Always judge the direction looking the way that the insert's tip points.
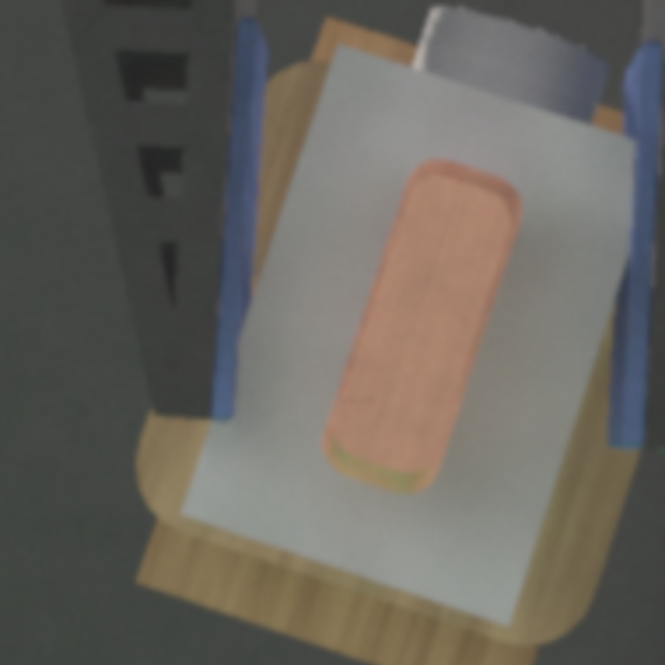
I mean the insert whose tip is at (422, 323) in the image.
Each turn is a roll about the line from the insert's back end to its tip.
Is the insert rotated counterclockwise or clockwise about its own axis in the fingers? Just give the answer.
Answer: Counterclockwise

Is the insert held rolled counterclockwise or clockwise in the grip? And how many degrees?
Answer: Counterclockwise, 15°

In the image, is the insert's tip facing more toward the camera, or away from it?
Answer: Toward
